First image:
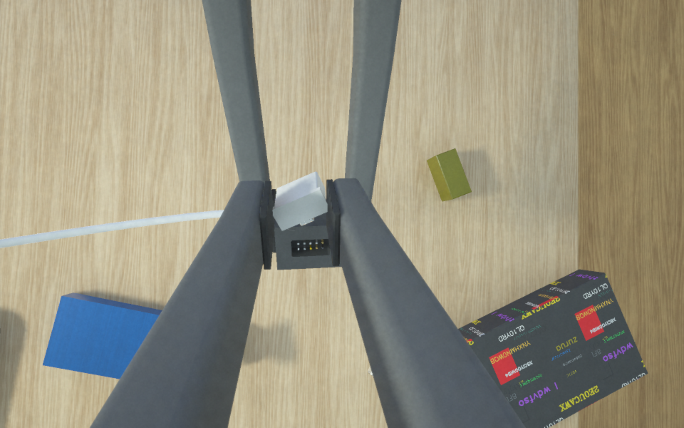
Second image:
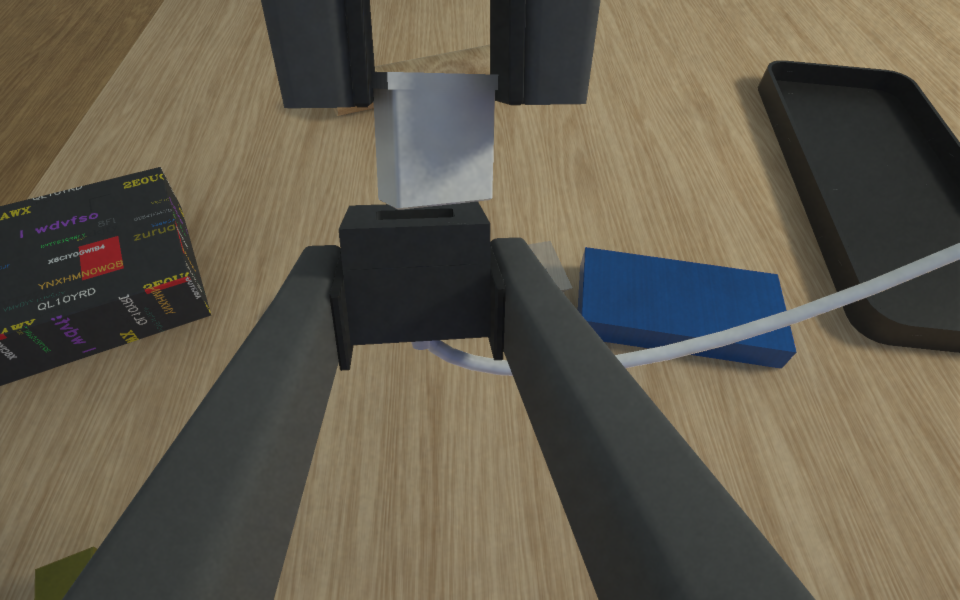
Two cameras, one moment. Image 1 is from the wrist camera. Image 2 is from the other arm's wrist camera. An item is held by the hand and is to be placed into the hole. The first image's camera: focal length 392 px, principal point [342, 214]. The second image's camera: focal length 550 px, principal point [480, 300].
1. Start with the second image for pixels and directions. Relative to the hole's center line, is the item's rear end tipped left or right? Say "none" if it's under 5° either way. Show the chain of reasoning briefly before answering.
Leading end at [436, 200]
10 mm back along its center line: [435, 129]
If it were straight, that would be at [433, 129]
The difference has a component of 2.0 px right
At about 7.14 px/mm, that's 2.0 / 7.14 = 0.3 mm
Its rear end leans asin(0.3 / 10) = 2° that way, so its leading end points left
Final answer: none
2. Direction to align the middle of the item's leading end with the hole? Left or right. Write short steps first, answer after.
Leading end at [436, 200], hole at [414, 213]
Gap along the axis ≈ 9.1 mm
Pushed straight in, it lands at [438, 259]
Its miss has a component of 20.8 px right
Scale that way ≈ 5.62 px/mm
Offset = 20.8 / 5.62 = 3.7 mm
Final answer: Left
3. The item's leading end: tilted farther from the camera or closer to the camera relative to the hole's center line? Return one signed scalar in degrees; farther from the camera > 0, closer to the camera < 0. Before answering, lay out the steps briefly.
If it were straight, the item would be seen about 78° from end-on
It's seen about 78° from end-on
Its rear end leans 78 - 78 = 0°
Final answer: 0
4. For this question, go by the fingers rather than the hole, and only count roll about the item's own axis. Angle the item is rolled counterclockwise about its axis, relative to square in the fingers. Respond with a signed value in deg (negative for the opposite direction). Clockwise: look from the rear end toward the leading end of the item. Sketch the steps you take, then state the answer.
Across its leading end, its midline runs from [386, 205] to [481, 195]
Square in the fingers, that would run from [382, 200] to [488, 199]
So it's rolled about 24° counterclockwise
Final answer: 24
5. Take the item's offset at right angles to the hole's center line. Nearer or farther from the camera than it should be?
nearer
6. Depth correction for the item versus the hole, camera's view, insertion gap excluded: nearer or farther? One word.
farther
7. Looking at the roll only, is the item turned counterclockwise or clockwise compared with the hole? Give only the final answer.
Counterclockwise
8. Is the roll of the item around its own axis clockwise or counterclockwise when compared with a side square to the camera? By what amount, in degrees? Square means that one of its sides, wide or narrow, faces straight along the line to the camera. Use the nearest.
27° counterclockwise
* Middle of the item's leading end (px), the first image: [301, 188]
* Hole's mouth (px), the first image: [310, 247]
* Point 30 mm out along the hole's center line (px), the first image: [314, 295]
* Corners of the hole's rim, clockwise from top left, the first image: [290, 240], [330, 238], [330, 255], [291, 257]
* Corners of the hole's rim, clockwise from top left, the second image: [376, 210], [452, 208], [455, 217], [374, 220]
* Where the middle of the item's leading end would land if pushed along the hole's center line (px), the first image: [300, 178]
